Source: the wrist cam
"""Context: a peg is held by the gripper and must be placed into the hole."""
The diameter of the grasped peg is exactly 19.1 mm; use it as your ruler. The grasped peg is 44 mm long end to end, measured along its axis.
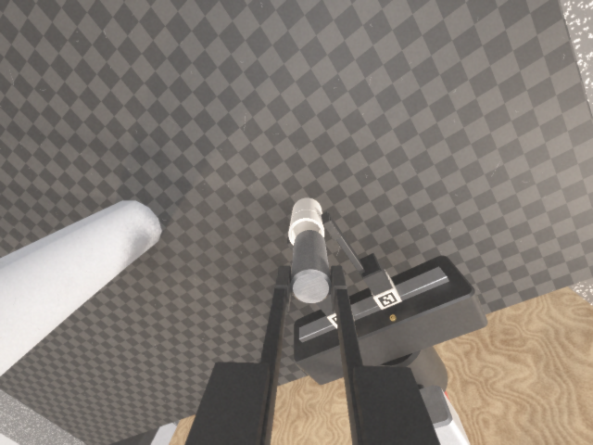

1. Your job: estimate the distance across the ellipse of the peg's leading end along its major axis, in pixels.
27 px
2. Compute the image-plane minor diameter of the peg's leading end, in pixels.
23 px
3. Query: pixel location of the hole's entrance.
(306, 234)
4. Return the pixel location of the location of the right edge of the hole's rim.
(321, 235)
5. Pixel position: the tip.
(309, 243)
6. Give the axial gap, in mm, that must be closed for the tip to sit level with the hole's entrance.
10.7 mm
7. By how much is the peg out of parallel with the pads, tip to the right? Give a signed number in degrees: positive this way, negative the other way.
-0.9
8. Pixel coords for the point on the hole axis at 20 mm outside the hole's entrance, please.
(305, 250)
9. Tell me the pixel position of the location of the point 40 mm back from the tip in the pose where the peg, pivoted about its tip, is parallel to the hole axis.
(309, 283)
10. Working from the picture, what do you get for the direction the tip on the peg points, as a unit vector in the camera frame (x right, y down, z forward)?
[0.03, -0.40, 0.92]
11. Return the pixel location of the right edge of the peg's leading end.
(322, 243)
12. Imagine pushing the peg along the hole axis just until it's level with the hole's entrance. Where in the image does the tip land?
(309, 235)
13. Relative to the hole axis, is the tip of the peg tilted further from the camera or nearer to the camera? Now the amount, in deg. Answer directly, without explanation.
0.0 deg
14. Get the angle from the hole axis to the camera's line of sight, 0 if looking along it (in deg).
26.3 deg
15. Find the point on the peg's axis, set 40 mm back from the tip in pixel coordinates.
(310, 283)
